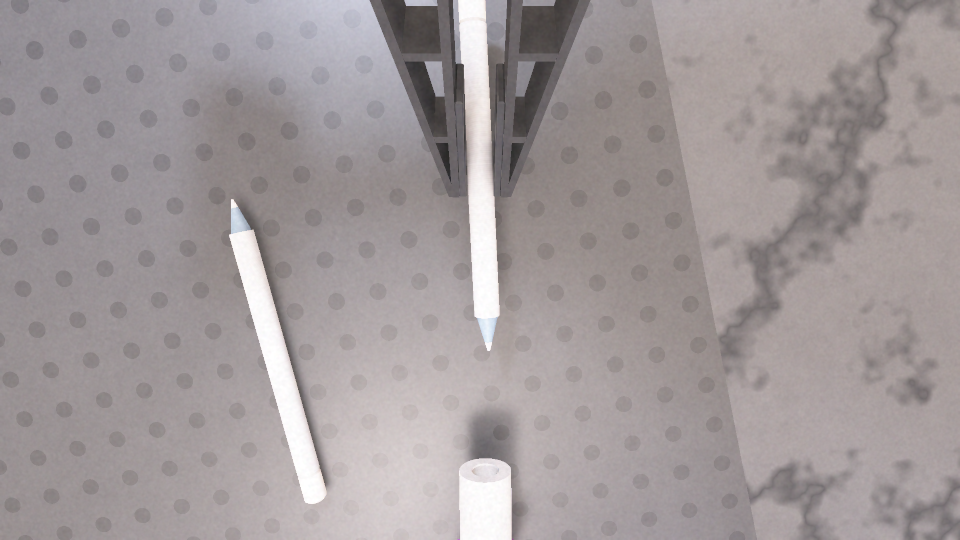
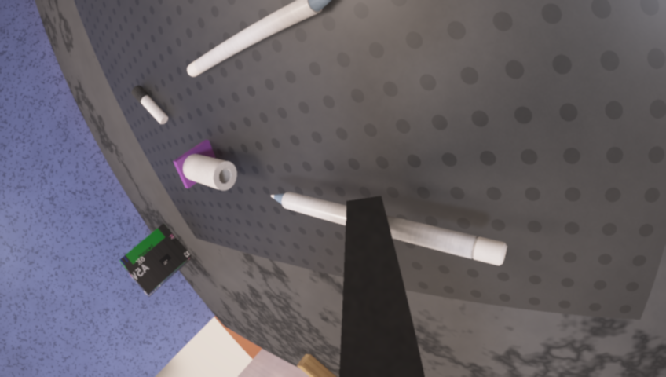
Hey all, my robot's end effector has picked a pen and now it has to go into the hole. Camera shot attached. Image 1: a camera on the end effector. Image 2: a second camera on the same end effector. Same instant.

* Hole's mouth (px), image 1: (485, 470)
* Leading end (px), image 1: (488, 350)
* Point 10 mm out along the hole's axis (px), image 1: (484, 443)
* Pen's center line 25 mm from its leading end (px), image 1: (485, 278)
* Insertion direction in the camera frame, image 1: [0.01, 0.99, 0.12]
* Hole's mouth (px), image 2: (225, 176)
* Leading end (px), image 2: (271, 195)
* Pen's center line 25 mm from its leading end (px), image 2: (306, 205)
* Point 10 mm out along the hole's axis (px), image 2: (234, 178)
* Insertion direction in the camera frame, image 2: [-0.81, -0.19, 0.56]
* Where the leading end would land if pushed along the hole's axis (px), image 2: (222, 180)
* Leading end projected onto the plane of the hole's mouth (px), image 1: (489, 474)
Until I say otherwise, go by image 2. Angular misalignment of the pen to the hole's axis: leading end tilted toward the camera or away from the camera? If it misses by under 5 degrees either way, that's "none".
none
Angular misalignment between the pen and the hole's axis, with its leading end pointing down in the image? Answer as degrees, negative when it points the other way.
1.1
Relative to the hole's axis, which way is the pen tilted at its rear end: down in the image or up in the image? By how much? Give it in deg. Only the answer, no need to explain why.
1.1 degrees up
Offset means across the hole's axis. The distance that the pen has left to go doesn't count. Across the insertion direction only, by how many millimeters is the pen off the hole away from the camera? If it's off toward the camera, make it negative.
-1.1 mm
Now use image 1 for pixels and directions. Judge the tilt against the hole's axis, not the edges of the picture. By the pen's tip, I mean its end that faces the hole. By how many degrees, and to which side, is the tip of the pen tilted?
2.3° to the right
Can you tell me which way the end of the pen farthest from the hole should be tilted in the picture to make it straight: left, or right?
Right
